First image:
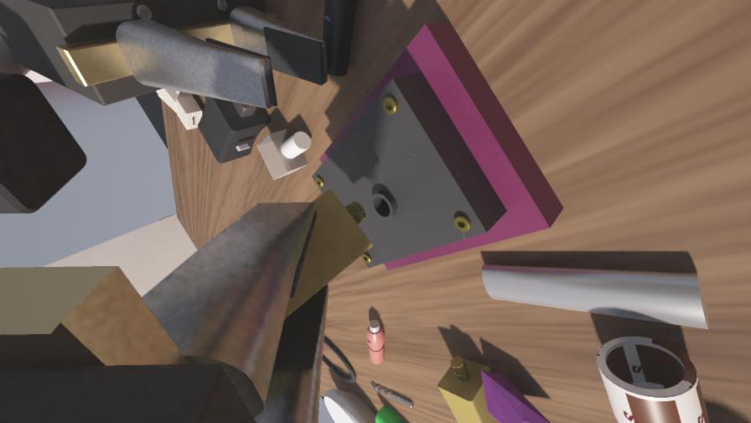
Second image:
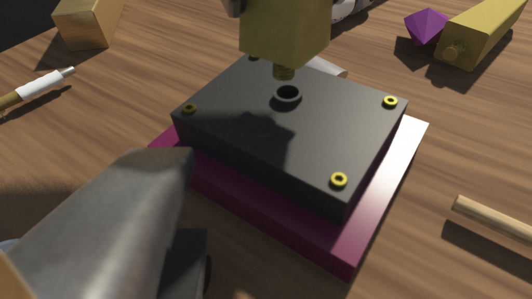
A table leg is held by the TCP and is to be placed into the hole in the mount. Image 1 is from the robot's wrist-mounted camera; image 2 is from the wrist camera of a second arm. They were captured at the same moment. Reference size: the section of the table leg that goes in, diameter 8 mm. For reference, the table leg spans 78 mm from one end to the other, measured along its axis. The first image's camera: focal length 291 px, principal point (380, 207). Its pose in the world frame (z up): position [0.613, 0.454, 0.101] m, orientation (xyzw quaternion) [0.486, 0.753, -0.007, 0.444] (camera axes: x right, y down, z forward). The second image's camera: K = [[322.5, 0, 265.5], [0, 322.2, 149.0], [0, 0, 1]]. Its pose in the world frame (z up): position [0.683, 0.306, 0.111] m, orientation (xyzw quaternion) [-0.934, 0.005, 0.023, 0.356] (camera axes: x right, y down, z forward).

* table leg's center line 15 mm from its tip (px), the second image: (285, 35)
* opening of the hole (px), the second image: (287, 91)
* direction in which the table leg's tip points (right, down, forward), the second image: [-0.01, 0.74, 0.68]
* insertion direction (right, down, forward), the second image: [0.05, 0.66, 0.75]
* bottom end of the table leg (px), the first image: (358, 210)
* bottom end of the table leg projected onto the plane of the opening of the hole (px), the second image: (283, 97)
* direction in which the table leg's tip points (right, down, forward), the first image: [0.61, -0.51, 0.61]
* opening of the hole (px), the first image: (381, 207)

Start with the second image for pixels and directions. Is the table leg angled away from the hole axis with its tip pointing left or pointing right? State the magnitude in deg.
3° left
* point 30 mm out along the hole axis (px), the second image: (288, 16)
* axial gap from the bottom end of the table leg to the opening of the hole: 9.6 mm
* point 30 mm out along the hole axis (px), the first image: (319, 246)
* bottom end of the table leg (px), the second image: (283, 76)

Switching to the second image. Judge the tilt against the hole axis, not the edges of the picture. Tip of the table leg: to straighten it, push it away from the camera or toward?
Away
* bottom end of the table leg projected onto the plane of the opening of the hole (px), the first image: (376, 199)
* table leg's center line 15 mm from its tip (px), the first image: (328, 233)

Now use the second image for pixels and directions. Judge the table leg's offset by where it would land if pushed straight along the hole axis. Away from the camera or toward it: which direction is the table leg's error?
Toward the camera.

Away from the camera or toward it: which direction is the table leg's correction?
Away from the camera.
